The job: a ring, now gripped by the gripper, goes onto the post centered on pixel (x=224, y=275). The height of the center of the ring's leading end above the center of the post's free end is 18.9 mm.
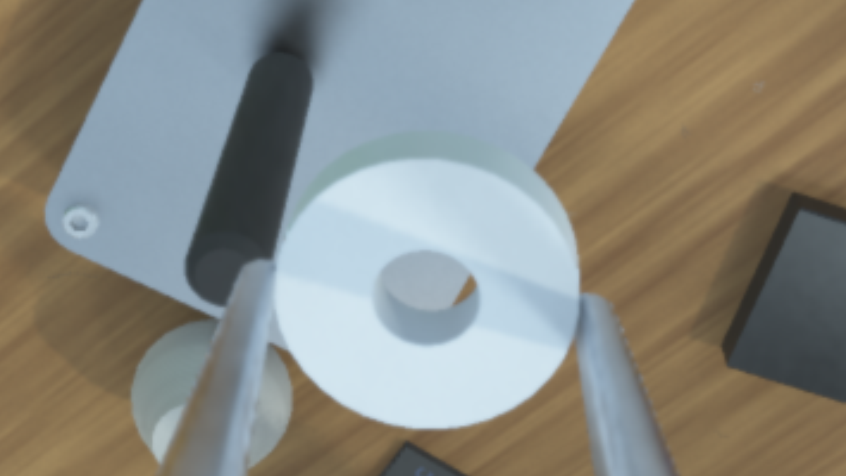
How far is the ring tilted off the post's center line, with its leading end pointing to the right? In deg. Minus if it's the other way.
+2
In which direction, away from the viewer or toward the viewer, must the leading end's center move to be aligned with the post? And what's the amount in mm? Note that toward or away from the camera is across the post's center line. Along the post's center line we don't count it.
Away, 15.0 mm
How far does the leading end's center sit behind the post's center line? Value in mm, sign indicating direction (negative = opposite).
-15.0
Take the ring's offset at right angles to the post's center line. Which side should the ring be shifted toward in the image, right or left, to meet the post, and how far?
Left, 19.9 mm
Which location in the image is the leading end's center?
(430, 264)
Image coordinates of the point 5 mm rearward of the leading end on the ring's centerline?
(427, 289)
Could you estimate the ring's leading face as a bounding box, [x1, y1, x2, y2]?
[284, 129, 577, 390]
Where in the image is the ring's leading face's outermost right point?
(574, 291)
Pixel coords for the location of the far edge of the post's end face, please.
(221, 301)
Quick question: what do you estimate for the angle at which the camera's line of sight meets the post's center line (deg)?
28°
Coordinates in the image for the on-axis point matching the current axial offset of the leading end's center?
(199, 365)
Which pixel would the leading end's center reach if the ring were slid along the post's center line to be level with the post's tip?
(434, 182)
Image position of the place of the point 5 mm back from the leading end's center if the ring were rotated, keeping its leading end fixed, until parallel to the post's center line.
(429, 289)
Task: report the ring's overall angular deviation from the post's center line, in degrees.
2°
